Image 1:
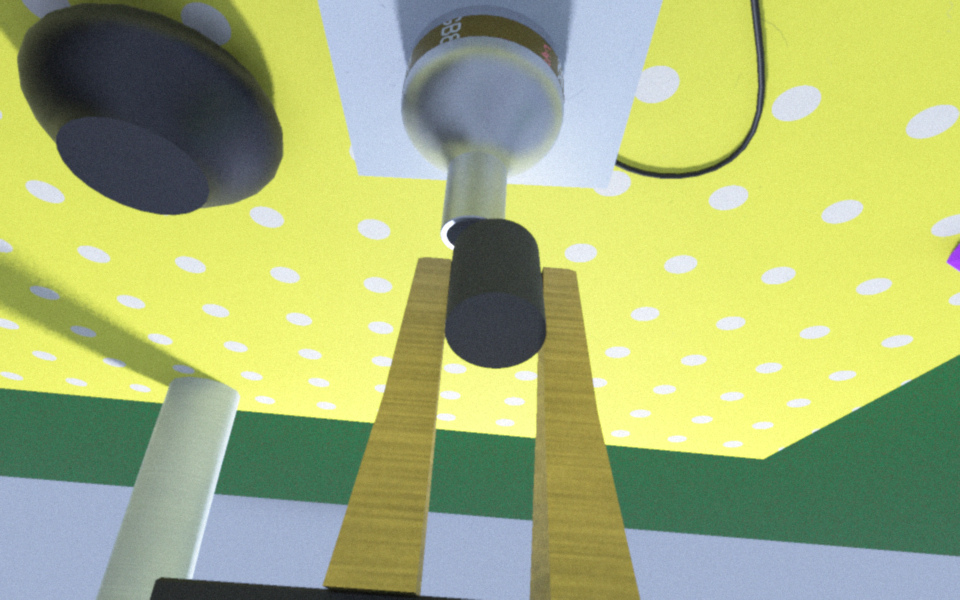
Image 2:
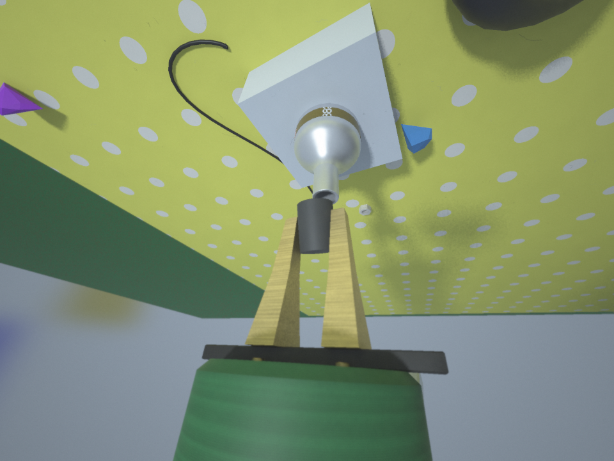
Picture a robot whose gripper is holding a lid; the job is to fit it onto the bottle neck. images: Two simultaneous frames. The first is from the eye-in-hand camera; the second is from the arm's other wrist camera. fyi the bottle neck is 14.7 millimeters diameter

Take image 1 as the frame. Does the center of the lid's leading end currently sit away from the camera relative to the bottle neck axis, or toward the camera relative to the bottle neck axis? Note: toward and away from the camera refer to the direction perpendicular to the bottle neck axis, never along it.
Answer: away
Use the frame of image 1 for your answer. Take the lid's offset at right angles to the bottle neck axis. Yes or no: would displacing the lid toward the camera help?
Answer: Yes
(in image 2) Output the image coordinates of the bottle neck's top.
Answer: (325, 198)
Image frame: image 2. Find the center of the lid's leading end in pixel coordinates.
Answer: (314, 203)
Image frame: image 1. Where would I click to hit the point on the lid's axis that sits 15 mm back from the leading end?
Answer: (495, 295)
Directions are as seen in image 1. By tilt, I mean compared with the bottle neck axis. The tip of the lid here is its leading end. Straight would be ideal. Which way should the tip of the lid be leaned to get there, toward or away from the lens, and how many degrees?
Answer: Toward the lens, 20°
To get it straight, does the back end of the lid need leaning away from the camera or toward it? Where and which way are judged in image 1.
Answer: Away from the camera
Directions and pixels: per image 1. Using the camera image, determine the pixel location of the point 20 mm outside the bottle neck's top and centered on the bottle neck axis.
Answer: (466, 312)
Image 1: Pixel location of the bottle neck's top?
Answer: (472, 236)
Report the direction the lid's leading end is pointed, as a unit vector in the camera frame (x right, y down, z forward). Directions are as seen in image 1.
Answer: [0.02, -0.62, 0.78]
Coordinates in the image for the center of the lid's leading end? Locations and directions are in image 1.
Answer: (495, 255)
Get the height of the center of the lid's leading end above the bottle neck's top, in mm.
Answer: 3.5 mm
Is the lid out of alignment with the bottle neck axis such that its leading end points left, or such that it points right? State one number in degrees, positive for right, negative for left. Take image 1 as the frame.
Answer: -1
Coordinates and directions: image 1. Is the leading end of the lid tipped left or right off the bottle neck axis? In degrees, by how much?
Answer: left, 1°
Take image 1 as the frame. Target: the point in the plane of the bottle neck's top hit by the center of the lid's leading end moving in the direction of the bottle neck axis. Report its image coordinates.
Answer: (496, 242)
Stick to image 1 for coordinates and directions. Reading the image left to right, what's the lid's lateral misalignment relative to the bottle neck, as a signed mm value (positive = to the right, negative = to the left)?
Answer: +5.7 mm
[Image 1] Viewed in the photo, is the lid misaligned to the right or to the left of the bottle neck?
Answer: Right
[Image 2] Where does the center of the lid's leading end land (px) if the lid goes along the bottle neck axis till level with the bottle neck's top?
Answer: (315, 198)
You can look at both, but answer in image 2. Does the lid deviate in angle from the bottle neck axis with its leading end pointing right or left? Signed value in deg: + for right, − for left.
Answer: -7
